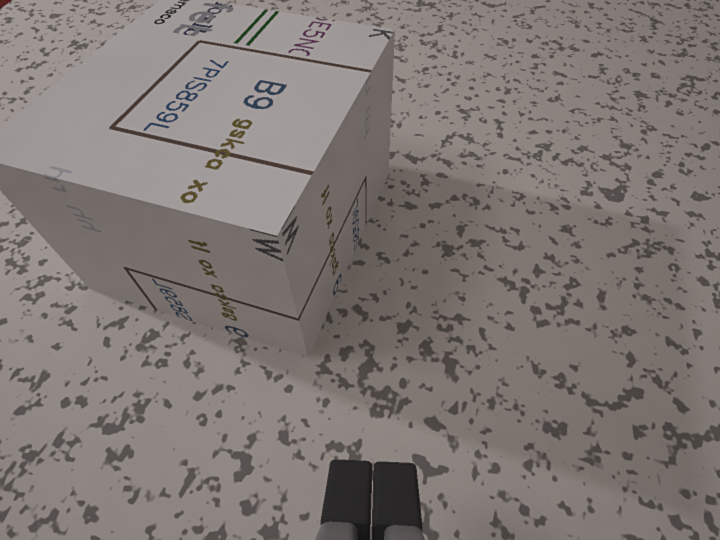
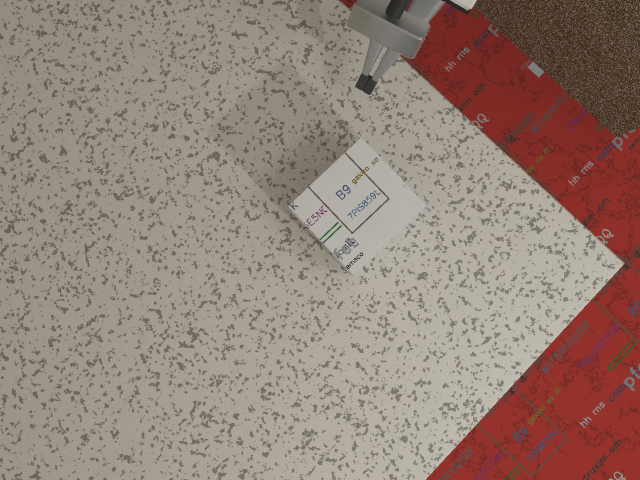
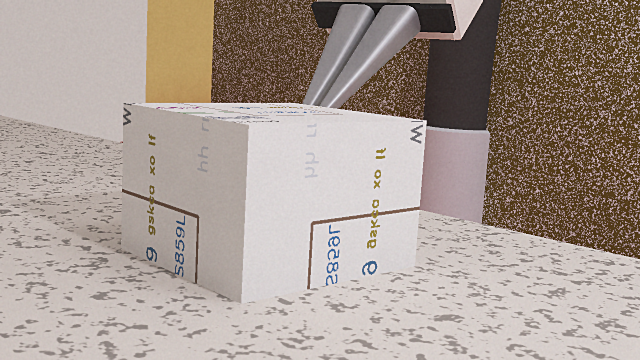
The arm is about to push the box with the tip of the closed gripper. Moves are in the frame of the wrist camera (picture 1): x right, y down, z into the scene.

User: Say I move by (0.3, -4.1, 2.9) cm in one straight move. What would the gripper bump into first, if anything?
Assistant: Nothing

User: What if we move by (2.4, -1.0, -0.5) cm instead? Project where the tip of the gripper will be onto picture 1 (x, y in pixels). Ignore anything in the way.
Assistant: (491, 438)

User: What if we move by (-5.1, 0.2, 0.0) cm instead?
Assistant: (128, 484)
